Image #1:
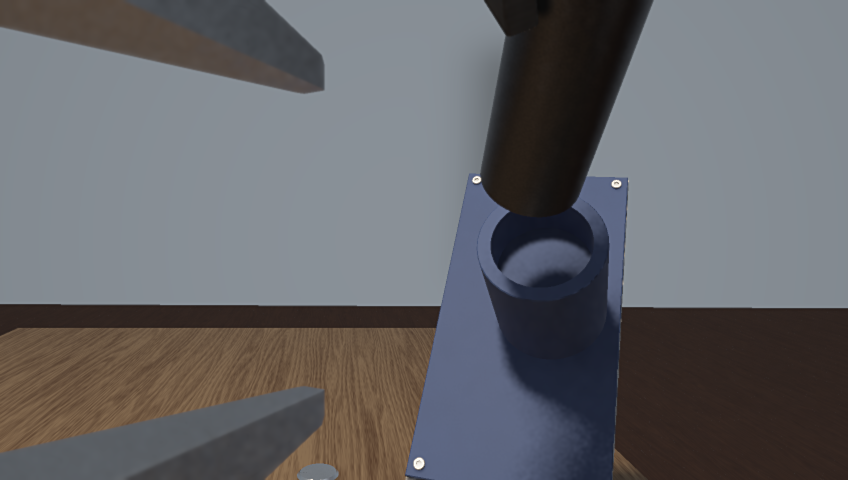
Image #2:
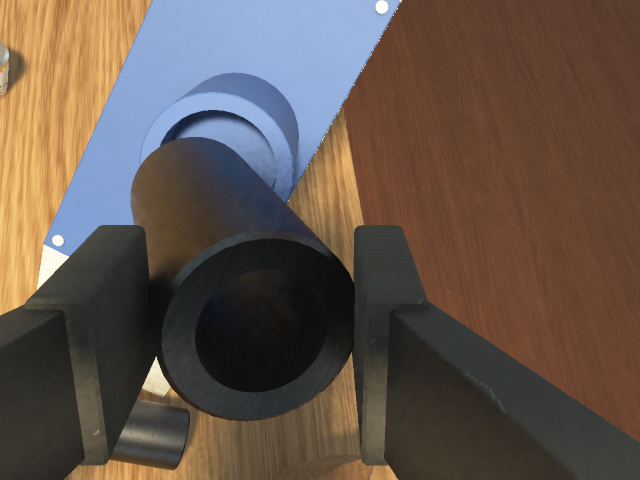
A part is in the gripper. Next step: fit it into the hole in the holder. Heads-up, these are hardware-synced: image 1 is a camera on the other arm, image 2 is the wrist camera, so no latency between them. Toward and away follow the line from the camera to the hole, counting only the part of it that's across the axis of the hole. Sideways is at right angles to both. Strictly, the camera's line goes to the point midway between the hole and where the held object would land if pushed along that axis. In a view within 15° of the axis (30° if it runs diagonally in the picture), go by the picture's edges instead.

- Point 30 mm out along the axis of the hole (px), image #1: (534, 197)
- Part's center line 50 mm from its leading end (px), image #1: (566, 50)
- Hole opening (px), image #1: (541, 242)

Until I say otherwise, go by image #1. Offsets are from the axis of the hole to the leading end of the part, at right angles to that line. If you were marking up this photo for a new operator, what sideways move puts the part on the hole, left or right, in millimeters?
Right, 0.6 mm

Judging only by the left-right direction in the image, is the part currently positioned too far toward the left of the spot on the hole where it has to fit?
Yes
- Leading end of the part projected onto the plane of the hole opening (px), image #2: (215, 165)
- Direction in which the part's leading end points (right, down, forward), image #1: [-0.06, 0.62, 0.78]
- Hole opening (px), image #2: (216, 170)

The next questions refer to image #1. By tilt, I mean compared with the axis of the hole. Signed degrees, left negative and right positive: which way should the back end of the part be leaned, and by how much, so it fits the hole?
-17°

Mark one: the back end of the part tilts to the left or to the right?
right

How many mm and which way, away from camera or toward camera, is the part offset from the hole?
1.6 mm away from the camera.

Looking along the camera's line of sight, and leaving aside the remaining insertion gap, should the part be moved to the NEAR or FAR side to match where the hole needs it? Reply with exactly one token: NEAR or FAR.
NEAR
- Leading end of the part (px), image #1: (530, 178)
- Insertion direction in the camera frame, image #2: [0.00, -0.34, 0.94]

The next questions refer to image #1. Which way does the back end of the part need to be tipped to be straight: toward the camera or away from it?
The back end needs to be tipped toward the camera.
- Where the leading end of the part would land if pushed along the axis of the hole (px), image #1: (539, 239)
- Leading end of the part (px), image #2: (194, 198)
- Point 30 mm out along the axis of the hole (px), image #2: (201, 196)

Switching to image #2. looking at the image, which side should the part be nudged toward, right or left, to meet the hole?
right
